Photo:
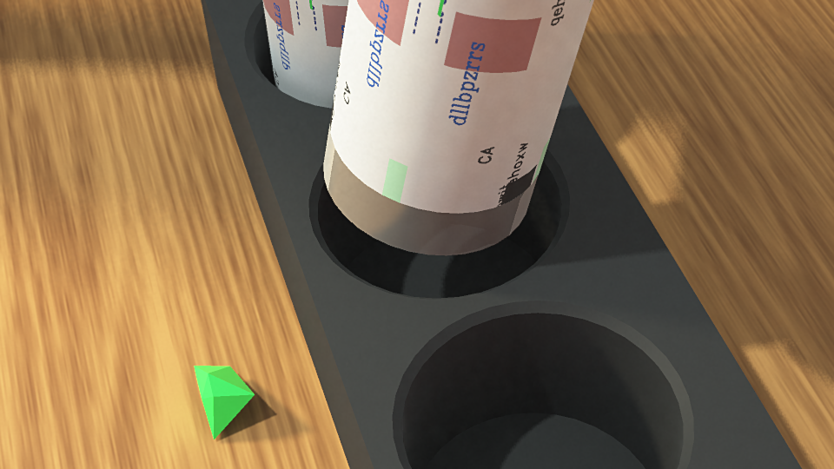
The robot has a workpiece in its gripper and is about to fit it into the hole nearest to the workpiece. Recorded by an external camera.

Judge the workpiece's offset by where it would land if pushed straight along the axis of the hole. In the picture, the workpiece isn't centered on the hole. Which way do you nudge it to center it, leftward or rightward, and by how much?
Rightward, 2.9 mm
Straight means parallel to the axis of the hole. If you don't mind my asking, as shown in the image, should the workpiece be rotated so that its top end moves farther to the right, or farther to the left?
Its top end should move 11° farther to the left.
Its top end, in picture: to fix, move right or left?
left
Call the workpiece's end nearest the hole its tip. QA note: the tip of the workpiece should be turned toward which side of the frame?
Right
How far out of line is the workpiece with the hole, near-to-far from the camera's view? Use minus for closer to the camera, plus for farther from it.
-0.8 mm
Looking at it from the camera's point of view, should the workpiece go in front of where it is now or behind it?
behind
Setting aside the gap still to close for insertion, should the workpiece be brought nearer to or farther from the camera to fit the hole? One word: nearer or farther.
farther
